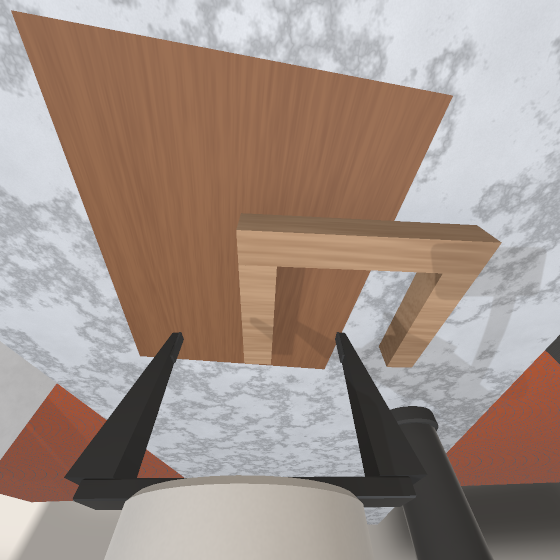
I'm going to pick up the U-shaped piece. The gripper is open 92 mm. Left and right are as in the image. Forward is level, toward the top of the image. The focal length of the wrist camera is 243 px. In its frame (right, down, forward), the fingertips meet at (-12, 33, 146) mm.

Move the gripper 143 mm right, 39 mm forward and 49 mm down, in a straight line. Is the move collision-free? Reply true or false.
false

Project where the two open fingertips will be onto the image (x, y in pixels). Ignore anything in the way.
(406, 236) and (543, 237)

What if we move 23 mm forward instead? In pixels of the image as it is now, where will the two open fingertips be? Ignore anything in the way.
(172, 308) and (341, 308)

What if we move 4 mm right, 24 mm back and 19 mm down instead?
(204, 334) and (331, 334)

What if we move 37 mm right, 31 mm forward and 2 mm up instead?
(238, 299) and (415, 299)

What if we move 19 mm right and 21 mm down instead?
(220, 309) and (357, 310)

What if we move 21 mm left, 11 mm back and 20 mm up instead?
(139, 377) and (303, 377)

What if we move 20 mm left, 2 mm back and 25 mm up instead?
(130, 376) and (305, 376)

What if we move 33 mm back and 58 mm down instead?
(212, 306) and (317, 306)

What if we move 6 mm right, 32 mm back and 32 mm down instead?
(212, 328) and (329, 328)
